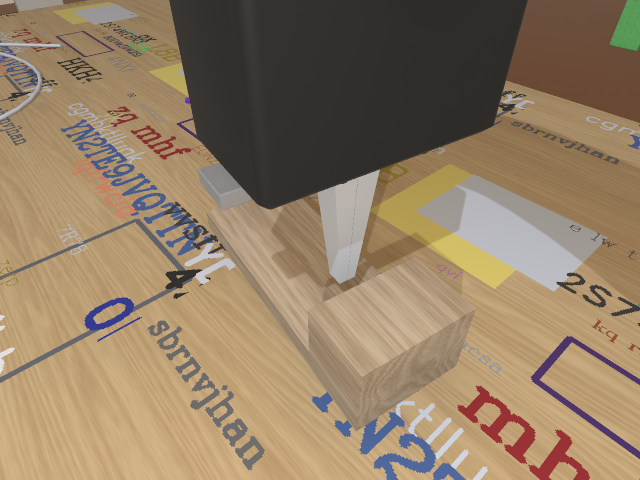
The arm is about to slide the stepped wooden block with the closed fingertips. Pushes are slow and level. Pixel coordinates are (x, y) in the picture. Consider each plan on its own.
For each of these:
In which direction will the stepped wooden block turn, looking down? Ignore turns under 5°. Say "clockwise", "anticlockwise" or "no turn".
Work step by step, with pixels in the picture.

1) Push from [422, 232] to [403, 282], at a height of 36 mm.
Center of mass: [335, 293]
Looking along the push, its line passes 32 mm left of the center of mass.
Pushing on the left turns it clockwise.
Answer: clockwise

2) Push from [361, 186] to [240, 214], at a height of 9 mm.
Center of mass: [335, 293]
Looking along the push, its line passes 86 mm right of the center of mass.
Pushing on the right turns it counterclockwise.
Answer: anticlockwise

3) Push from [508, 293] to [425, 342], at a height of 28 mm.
Center of mass: [335, 293]
Looking along the push, its line passes 52 mm left of the center of mass.
Pushing on the left turns it clockwise.
Answer: clockwise
